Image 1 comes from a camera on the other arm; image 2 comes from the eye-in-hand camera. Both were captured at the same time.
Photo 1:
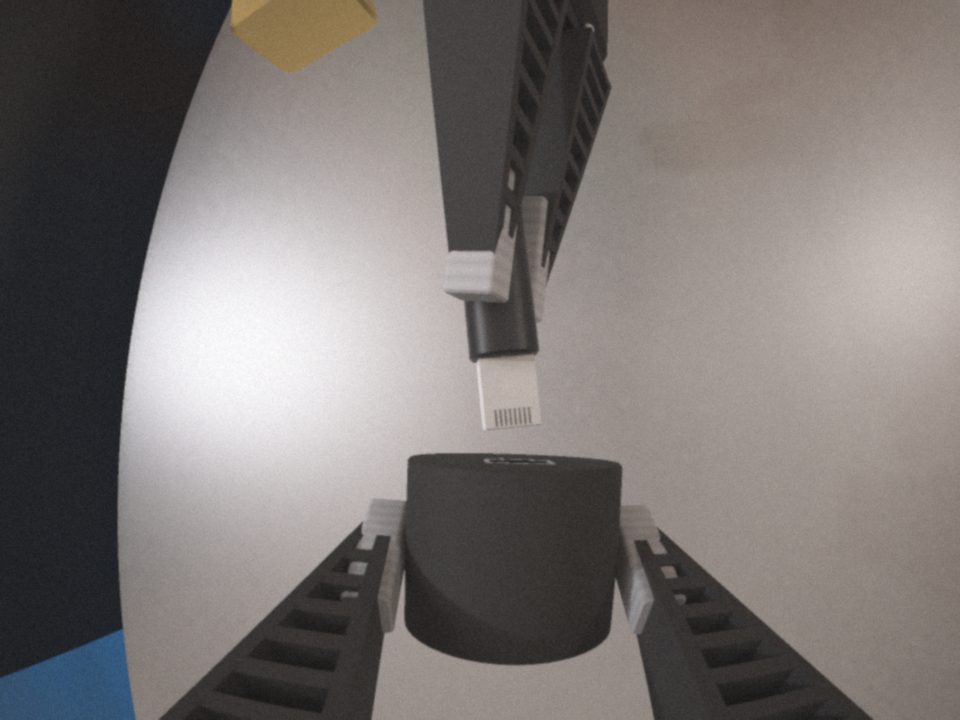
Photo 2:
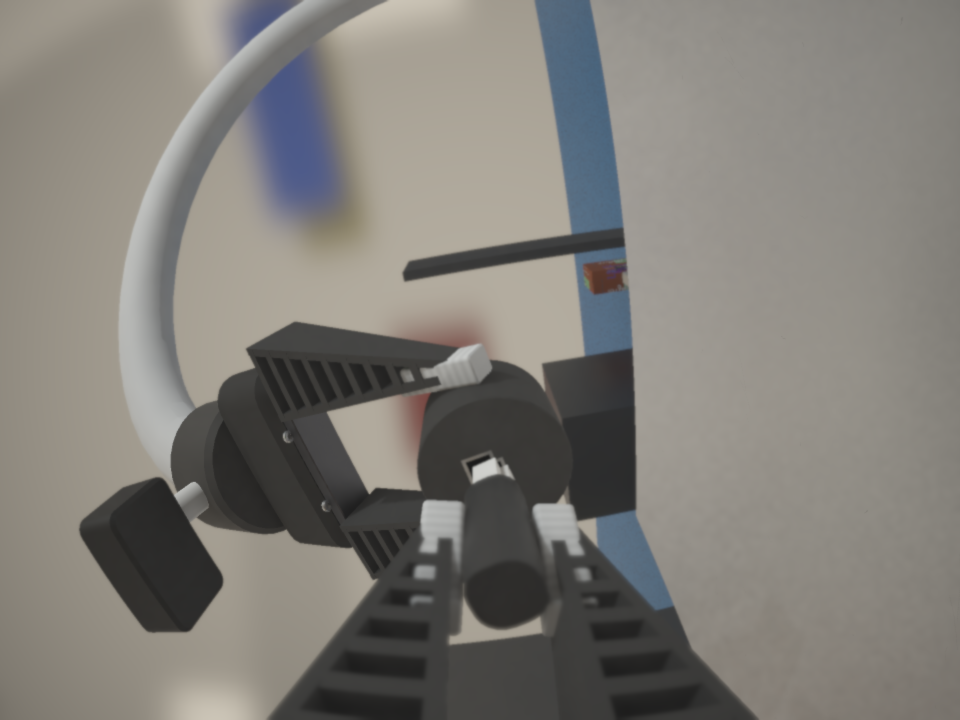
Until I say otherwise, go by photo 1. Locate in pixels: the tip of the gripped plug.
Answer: (511, 428)

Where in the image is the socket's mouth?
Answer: (518, 461)

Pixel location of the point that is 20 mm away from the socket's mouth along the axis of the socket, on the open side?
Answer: (522, 365)

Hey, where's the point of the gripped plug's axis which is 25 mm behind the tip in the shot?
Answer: (499, 312)

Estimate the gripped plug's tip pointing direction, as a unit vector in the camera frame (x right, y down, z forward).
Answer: [0.10, 0.99, -0.14]

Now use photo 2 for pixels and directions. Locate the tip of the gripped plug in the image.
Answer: (492, 480)

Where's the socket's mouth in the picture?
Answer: (484, 475)

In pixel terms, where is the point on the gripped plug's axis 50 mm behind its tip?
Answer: (504, 578)

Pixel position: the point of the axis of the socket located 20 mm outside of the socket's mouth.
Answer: (489, 513)

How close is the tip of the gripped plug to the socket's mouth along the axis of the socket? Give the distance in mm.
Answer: 7 mm

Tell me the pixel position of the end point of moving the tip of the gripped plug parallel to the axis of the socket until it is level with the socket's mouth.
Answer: (490, 468)

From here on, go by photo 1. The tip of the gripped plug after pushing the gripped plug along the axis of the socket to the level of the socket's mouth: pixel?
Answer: (510, 460)

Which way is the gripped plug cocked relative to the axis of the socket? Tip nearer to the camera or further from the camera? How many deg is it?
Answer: Nearer, 1°

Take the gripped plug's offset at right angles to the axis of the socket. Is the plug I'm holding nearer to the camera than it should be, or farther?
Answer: It's farther than it should be.

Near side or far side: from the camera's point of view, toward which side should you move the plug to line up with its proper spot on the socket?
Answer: Near side
